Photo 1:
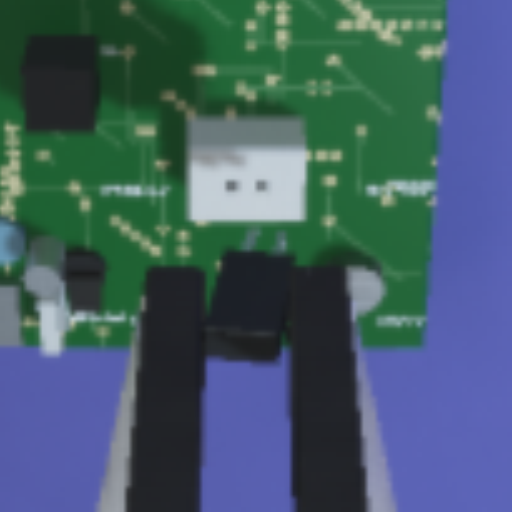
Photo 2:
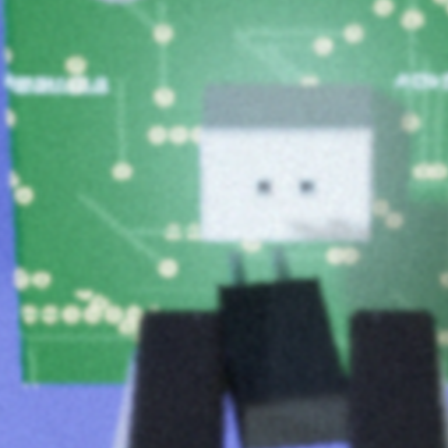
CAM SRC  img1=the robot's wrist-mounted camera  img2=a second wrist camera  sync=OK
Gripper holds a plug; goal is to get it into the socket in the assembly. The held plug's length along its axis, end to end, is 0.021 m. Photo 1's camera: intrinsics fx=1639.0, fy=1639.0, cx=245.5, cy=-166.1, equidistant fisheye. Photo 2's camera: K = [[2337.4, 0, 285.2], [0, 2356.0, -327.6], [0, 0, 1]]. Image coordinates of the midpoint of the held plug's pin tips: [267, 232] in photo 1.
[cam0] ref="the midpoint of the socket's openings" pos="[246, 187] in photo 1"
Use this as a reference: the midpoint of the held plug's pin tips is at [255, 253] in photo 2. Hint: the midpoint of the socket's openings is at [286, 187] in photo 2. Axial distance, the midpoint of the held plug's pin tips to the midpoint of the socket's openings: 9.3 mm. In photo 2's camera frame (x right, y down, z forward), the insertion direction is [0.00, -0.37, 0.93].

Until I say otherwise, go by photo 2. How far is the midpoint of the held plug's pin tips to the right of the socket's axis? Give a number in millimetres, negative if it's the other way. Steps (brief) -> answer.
Tip at [255, 253], socket at [286, 187]
Gap along the axis ≈ 9.3 mm
Pushed straight in, it lands at [257, 186]
Its miss has a component of 29.8 px left
Scale that way ≈ 11.97 px/mm
Offset = 29.8 / 11.97 = 2.5 mm
Answer: -2.5
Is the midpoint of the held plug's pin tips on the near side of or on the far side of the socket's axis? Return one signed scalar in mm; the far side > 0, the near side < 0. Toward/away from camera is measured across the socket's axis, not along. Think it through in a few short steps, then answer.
Photo 2: tip at [255, 253], socket at [286, 187]
Photo 1: tip at [267, 232], socket at [246, 187]
Let g be the gap along the axis, d the offset away from photo 2's camera, and s the offset to the right in photo 2
s ≈ -2.5 mm
In photo 2 it looks 5.1 mm out along the axis: 0.56 g + 0.83 d + 0.01 s = 5.1
In photo 1 it looks 5.3 mm out along the axis: 0.56 g - 0.83 d - 0.01 s = 5.3
Solving: g = 9.3 mm, d = -0.1 mm
Answer: -0.1
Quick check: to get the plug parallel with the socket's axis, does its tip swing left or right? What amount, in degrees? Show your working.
Tip at [255, 253]
20 mm back along its center line: [293, 416]
If it were straight, that would be at [252, 421]
The difference has a component of 41.1 px right
At about 13.9 px/mm, that's 41.1 / 13.9 = 3.0 mm
Its rear end leans asin(3.0 / 20) = 9° that way, so its tip points left
Answer: 9° right
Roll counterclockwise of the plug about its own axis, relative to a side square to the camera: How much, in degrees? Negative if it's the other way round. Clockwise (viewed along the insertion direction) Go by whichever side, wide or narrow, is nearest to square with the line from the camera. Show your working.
Across its tip, its midline runs from [227, 256] to [284, 251]
Square to the camera, that would run from [228, 260] to [283, 246]
So it's rolled about 11° clockwise
Answer: -11
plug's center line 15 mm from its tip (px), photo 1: [248, 312]
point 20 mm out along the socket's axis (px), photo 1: [246, 287]
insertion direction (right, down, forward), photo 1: [0.00, -0.37, 0.93]
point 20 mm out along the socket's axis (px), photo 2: [287, 340]
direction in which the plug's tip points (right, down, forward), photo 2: [-0.15, -0.35, 0.92]
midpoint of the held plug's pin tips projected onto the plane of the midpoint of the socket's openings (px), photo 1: [266, 188]
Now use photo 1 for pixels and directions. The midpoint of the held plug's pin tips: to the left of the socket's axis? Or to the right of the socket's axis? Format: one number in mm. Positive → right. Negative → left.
2.5
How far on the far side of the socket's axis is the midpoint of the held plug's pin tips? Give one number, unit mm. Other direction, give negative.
0.1
